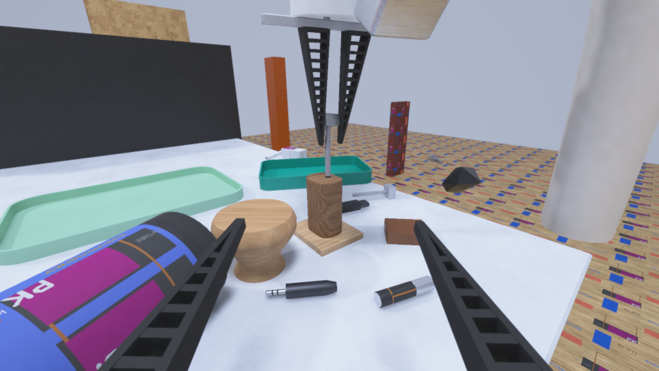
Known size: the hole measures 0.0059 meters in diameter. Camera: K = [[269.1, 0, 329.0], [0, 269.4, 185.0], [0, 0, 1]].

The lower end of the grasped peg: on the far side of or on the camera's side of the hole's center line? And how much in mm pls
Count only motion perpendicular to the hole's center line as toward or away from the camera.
Hard to tell from this view: probably between 10.0 mm to the camera's side and 3.0 mm to the far side. I'd look again from closer, or from another side.

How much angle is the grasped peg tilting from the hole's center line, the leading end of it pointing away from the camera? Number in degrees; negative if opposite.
-13

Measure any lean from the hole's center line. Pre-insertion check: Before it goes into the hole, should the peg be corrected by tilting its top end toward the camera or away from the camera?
Its top end should be tilted 13° toward the camera.

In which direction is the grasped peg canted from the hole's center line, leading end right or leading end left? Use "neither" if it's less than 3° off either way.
neither
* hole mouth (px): x=328, y=176
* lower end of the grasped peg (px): x=327, y=176
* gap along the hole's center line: 0.7 mm
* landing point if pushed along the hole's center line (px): x=327, y=176
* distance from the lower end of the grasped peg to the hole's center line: 0.2 mm
